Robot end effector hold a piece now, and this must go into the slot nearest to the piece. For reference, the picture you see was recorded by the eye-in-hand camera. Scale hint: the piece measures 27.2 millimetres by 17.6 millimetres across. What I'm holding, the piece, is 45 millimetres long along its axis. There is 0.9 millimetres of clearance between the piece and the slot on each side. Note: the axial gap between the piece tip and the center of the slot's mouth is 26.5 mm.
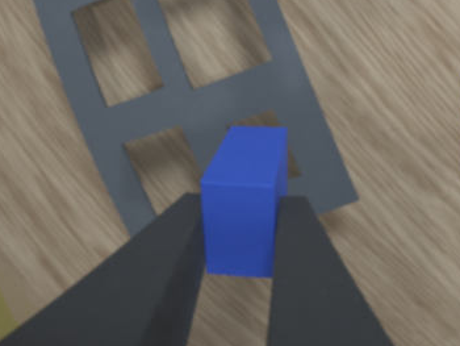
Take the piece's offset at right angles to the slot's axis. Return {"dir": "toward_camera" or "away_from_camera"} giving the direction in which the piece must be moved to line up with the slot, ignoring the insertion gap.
{"dir": "away_from_camera"}
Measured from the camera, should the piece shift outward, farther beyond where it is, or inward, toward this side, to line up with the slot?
Outward
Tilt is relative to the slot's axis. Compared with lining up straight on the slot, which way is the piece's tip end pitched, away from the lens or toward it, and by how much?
Toward the lens, 2°
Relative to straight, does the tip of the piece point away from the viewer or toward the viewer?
toward
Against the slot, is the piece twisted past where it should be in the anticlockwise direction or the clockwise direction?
clockwise
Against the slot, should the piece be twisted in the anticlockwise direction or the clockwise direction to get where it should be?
anticlockwise
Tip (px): [259, 165]
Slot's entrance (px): [263, 151]
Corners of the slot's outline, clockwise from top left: [225, 125], [272, 108], [302, 176], [255, 192]
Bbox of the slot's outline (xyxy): [225, 108, 302, 192]
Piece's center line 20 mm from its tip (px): [251, 191]
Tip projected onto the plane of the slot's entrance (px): [267, 141]
